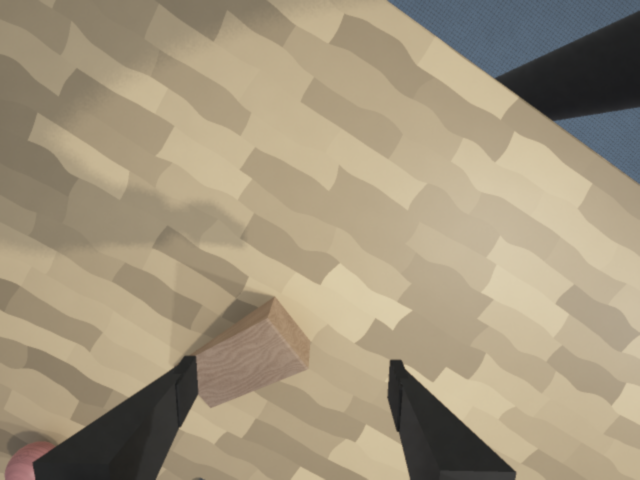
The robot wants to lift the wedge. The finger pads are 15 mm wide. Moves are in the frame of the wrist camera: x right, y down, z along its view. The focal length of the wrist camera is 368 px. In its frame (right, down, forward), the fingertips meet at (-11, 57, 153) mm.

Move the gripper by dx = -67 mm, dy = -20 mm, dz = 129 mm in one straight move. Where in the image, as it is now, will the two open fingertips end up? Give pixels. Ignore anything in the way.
(166, 286) and (269, 288)

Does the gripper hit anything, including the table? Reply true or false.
false

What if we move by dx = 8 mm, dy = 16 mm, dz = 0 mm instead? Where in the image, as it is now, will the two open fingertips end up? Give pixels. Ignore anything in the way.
(216, 414) and (406, 418)

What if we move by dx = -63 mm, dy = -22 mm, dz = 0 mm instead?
(46, 322) and (236, 325)
